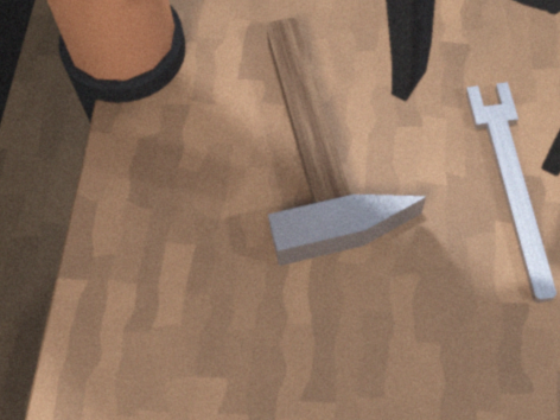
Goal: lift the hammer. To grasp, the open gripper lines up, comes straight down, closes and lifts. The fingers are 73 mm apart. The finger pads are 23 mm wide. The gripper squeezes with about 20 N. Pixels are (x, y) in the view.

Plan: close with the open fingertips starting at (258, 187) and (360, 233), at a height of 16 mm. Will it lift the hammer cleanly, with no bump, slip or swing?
No
